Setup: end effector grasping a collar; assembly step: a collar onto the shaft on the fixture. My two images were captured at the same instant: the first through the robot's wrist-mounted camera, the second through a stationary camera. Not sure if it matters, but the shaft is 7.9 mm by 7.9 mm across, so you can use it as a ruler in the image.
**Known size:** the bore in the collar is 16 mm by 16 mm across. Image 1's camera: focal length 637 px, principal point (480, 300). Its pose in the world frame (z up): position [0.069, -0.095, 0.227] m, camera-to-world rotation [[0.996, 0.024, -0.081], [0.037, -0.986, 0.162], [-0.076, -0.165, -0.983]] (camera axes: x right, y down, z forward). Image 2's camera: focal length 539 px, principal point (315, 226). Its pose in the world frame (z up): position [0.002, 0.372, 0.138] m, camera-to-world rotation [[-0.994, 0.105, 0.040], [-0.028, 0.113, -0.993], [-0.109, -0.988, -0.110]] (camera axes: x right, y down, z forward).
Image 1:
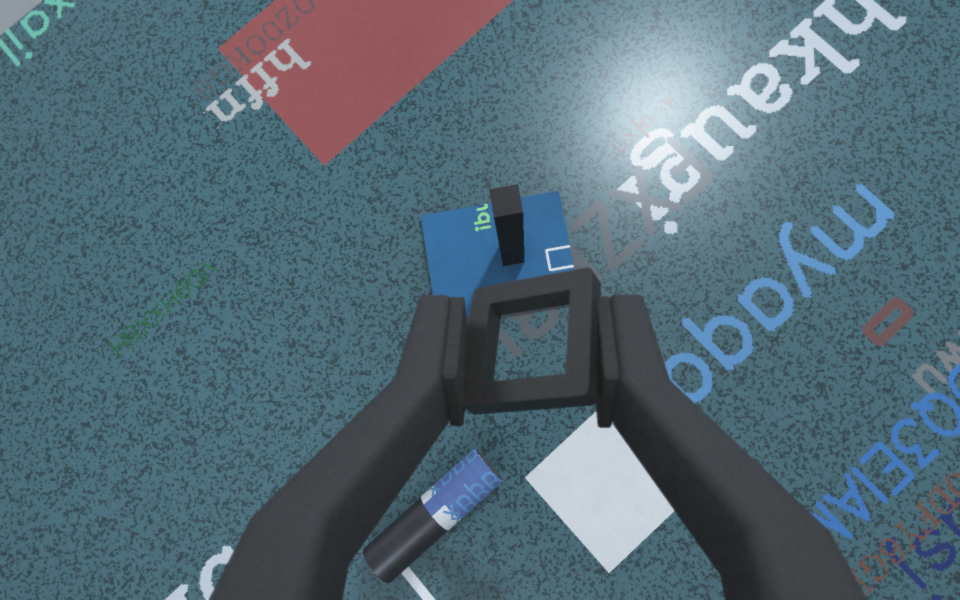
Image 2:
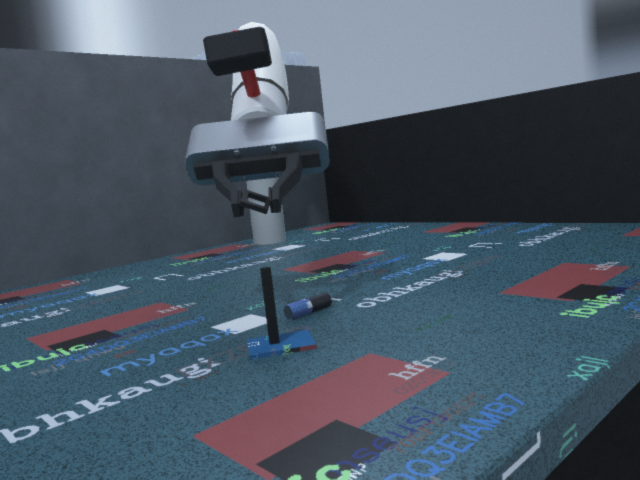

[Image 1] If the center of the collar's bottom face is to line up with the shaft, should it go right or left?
left
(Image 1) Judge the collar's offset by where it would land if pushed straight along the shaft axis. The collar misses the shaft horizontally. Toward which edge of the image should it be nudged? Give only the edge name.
left
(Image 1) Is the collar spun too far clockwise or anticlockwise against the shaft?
clockwise
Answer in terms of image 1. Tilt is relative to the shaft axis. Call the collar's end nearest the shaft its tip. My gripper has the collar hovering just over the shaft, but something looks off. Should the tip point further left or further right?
Further left.
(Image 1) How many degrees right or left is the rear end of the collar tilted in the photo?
25° left.
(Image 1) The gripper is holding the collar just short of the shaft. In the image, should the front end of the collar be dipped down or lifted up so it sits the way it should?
up
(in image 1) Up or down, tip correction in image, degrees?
Up 21°
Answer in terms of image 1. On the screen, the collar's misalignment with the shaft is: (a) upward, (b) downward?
(b) downward
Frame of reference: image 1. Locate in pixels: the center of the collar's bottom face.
(536, 347)
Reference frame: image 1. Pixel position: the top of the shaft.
(505, 200)
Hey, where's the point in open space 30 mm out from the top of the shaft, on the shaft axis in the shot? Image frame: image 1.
(501, 157)
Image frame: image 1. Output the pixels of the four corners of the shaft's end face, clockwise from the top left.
(488, 189), (518, 183), (523, 212), (493, 217)
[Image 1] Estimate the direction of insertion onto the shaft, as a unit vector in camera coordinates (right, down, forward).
[0.08, 0.16, 0.98]
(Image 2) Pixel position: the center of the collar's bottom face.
(254, 204)
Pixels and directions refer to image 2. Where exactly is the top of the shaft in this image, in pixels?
(265, 268)
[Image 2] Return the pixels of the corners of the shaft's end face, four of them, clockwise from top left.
(260, 268), (270, 266), (270, 268), (260, 269)
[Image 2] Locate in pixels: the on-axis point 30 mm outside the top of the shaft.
(260, 230)
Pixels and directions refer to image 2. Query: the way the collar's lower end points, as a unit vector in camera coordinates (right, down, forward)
[-0.33, 0.83, 0.45]
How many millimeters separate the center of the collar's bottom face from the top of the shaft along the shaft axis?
48 mm
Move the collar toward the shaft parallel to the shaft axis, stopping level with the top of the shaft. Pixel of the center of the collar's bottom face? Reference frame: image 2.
(261, 259)
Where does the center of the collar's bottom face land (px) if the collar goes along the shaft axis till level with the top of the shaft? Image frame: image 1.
(534, 364)
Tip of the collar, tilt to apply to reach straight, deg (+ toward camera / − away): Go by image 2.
26°
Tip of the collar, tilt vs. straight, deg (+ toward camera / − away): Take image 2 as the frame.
-26°
